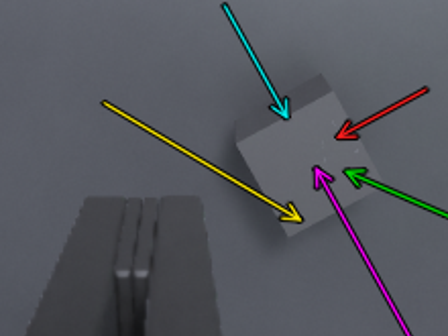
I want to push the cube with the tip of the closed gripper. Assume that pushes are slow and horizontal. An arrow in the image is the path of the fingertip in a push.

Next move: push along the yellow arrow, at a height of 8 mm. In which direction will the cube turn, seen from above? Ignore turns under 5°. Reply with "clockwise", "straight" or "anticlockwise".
anticlockwise

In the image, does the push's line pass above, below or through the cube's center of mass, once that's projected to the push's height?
Below it

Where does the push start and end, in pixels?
From (104, 102) to (299, 219)
